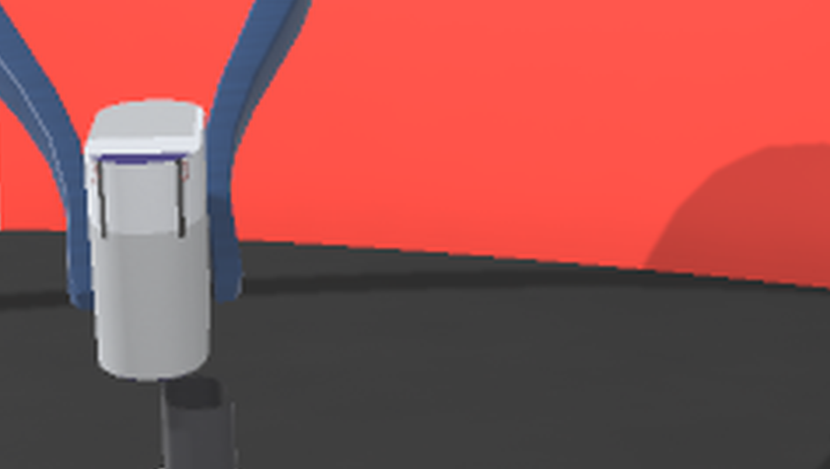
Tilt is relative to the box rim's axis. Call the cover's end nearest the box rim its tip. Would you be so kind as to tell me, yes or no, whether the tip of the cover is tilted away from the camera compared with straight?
Yes

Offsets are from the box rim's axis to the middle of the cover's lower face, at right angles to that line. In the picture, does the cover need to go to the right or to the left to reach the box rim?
It needs to go to the right.

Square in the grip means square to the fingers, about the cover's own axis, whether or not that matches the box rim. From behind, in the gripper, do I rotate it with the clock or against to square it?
against

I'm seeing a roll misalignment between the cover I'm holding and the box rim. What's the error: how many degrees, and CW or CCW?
7° CW

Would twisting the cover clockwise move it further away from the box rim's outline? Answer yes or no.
Yes

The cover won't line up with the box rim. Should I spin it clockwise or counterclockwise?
Spin it 7° counterclockwise.

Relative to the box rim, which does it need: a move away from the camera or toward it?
toward

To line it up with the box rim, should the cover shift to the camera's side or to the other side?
the camera's side
